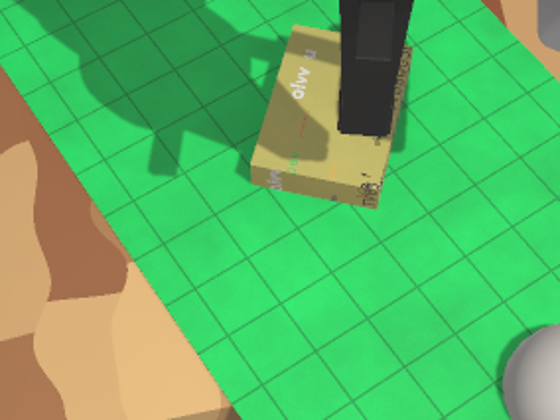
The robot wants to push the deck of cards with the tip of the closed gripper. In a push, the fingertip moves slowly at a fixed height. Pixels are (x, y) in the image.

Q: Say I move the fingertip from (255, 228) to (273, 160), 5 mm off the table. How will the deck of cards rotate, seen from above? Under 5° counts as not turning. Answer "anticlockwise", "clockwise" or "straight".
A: clockwise
